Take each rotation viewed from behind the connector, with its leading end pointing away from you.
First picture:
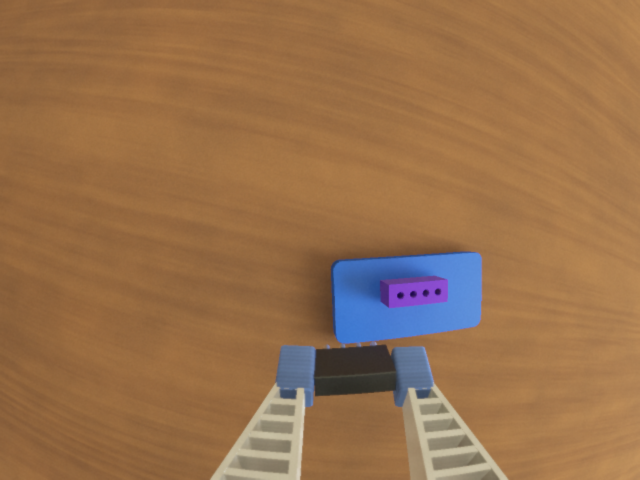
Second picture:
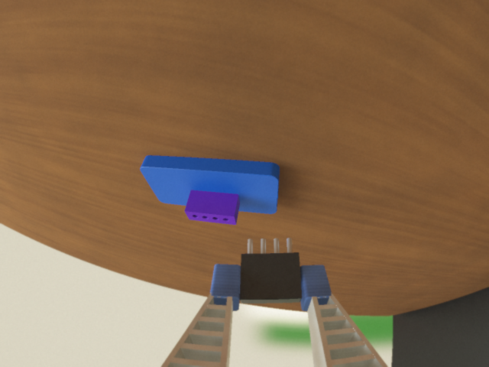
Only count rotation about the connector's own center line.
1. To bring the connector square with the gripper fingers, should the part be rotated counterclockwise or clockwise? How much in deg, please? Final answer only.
Clockwise, 5 degrees
